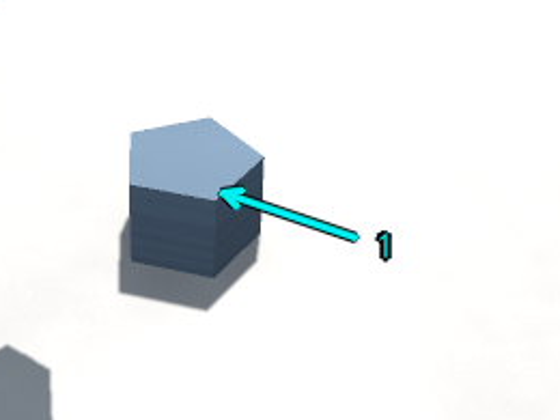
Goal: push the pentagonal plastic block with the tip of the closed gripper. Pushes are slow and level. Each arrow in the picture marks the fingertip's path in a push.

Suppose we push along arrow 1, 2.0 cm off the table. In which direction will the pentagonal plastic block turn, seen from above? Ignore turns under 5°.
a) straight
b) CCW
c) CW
a
